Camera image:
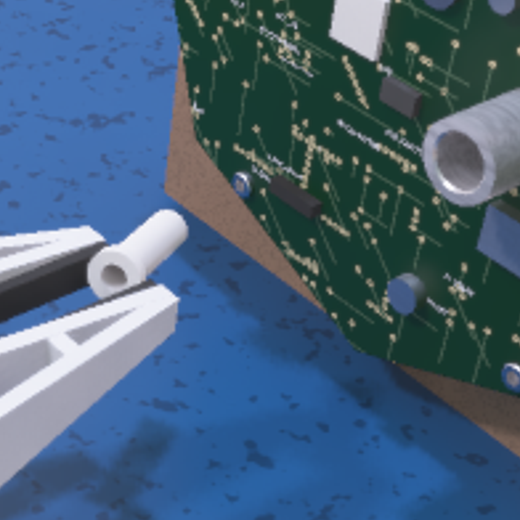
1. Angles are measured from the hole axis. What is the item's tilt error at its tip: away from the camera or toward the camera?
The tip is off by 28° away from the camera.

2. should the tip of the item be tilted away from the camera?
no

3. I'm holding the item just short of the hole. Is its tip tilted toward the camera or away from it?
Away from the camera.

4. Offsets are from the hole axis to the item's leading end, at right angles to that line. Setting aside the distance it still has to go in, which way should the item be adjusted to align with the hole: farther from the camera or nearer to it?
Nearer

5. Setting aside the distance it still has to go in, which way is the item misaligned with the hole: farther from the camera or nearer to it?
Farther

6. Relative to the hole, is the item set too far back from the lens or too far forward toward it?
Too far back from the lens, 43.9 mm.

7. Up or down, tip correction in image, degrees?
Down 10°

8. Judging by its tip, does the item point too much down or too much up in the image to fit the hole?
up
